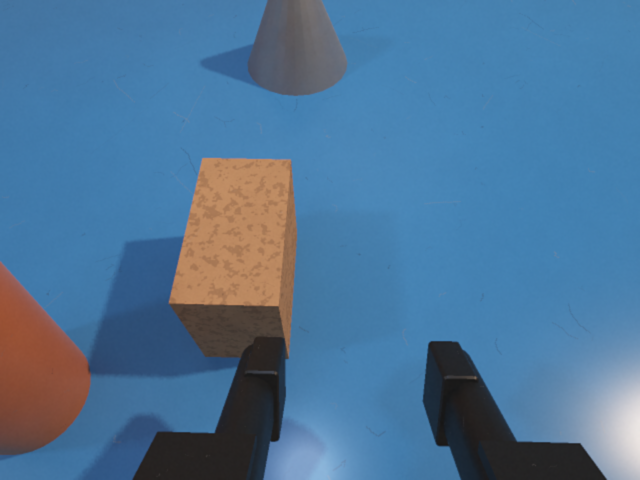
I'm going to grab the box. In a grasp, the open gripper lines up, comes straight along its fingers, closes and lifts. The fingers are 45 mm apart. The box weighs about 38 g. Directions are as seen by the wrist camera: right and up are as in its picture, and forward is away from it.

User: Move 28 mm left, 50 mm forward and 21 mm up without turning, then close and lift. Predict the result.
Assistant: A finger hits the box on the way in.

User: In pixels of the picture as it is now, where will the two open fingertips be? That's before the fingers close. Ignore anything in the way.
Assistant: [230, 287] and [333, 289]

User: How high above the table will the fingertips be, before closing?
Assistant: 26 mm

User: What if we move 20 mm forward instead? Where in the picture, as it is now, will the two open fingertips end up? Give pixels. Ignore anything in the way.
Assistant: [289, 353] and [412, 356]

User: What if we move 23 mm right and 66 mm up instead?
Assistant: [355, 166] and [494, 168]

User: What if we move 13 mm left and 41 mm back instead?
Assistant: [213, 421] and [409, 426]

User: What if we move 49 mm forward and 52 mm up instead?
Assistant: [294, 217] and [398, 219]

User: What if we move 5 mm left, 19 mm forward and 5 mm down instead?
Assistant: [276, 366] and [399, 369]

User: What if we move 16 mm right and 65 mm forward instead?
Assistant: [329, 328] and [425, 330]
